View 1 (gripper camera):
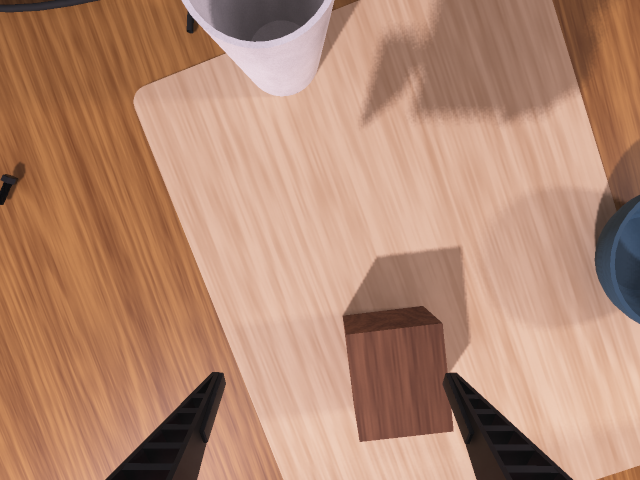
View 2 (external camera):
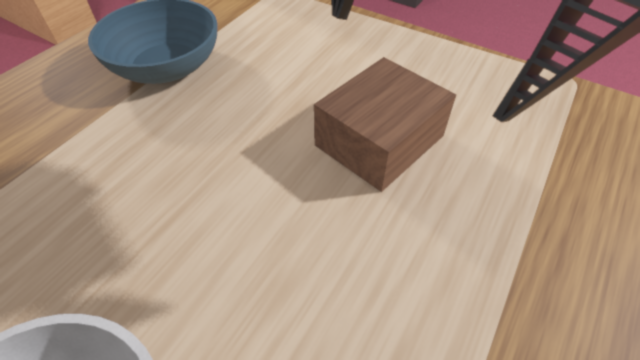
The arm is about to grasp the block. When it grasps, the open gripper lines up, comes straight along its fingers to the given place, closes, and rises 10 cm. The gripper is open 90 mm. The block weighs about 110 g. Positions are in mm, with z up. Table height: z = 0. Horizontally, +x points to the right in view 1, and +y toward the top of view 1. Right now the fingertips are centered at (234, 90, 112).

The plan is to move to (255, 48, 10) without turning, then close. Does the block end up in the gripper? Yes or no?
No

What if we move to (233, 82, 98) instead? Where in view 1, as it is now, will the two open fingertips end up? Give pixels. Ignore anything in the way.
(232, 378) and (428, 379)

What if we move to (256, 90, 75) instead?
(286, 341) and (455, 341)
